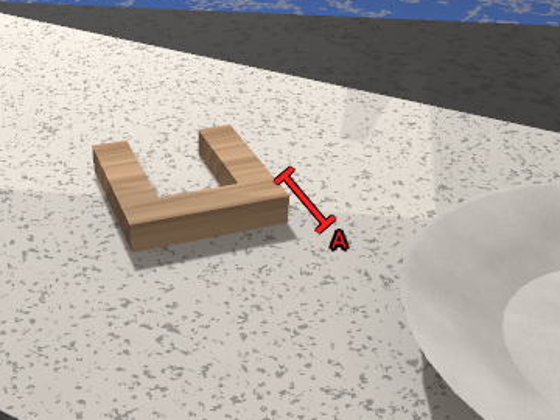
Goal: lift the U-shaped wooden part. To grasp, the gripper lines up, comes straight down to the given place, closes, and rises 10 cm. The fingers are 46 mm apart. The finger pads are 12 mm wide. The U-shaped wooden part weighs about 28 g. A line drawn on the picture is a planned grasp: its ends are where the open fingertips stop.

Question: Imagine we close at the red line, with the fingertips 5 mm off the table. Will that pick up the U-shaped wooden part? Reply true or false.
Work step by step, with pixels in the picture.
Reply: Open fingertips: (284, 175) and (325, 224)
Way in: clear.
Between the pads: nothing. They close 5 mm to the side of it.
Answer: false
